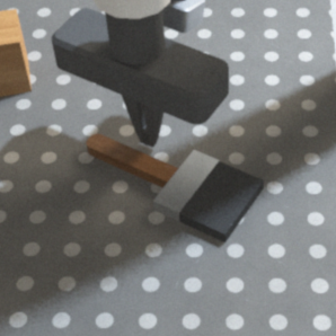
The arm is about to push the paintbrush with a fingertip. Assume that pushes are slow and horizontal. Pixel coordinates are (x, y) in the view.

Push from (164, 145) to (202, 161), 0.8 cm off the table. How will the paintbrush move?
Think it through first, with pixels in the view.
In the view, it goes mostly right.
The center of mass is at (184, 183).
The push's line passes above the center of mass.
Pushing right, above the center of mass, turns it clockwise.
Answer: It slides, and turns clockwise by about 10° (seen from above).
